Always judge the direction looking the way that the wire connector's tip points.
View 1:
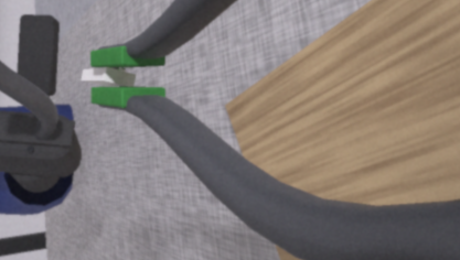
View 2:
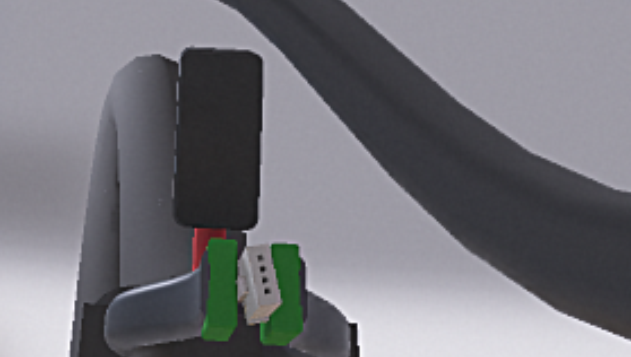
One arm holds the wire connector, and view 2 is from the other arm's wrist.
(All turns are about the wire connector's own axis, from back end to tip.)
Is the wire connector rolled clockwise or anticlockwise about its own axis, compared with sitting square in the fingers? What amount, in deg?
clockwise, 13°
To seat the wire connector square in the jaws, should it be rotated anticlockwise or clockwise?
anticlockwise
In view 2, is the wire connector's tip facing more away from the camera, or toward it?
toward
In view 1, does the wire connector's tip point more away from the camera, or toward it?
away
